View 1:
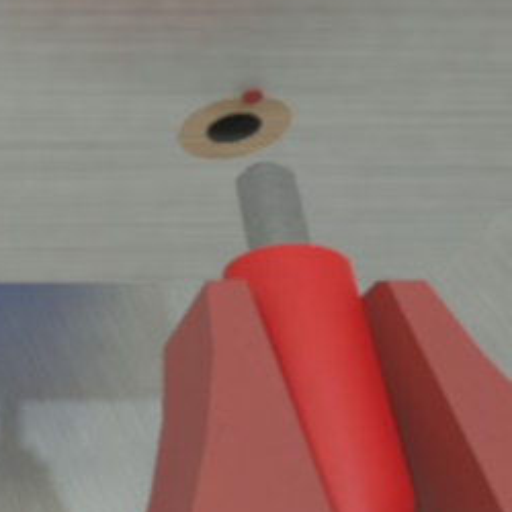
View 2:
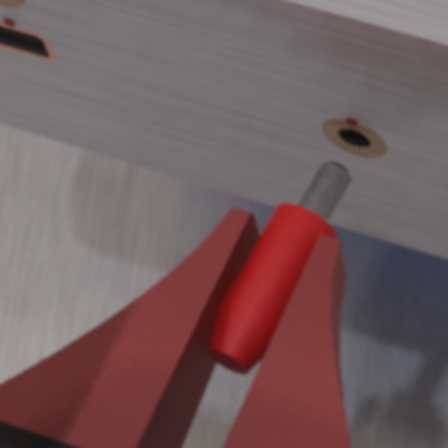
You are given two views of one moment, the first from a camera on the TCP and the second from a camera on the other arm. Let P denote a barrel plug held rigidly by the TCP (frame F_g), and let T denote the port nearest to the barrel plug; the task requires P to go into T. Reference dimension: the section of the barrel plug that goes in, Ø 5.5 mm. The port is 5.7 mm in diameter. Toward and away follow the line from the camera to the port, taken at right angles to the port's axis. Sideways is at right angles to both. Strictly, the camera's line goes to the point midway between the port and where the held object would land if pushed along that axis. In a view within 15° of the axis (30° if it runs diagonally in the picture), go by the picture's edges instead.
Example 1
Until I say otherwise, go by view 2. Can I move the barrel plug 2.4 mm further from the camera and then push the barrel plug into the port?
Not yet. Tilt the barrel plug's tail end 6° to the right, pivoting on its tip. Then make that move, and guide it straight in.
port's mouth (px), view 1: (233, 128)
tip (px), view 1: (263, 173)
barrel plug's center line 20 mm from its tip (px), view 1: (305, 369)
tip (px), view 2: (338, 168)
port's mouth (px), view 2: (354, 138)
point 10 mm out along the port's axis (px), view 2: (333, 188)
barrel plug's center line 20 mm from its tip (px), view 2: (280, 269)
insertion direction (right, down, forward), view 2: [0.33, -0.84, 0.43]
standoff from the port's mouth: 7.4 mm
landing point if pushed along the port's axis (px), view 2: (354, 131)
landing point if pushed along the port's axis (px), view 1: (242, 114)

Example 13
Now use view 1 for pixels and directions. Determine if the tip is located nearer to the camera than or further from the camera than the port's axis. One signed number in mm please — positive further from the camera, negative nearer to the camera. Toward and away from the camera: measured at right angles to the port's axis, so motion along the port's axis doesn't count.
-2.1

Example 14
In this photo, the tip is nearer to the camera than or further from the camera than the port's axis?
nearer
